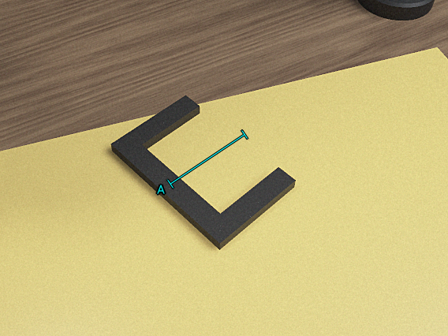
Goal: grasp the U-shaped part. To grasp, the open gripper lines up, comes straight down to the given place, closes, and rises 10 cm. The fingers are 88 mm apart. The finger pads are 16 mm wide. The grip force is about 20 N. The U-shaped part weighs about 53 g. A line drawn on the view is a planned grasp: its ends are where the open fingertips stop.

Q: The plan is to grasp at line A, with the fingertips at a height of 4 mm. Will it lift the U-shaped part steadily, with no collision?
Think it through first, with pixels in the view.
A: Open fingertips: [170, 183] and [244, 134]
Way in: a finger hits the U-shaped part at [163, 174].
Answer: No
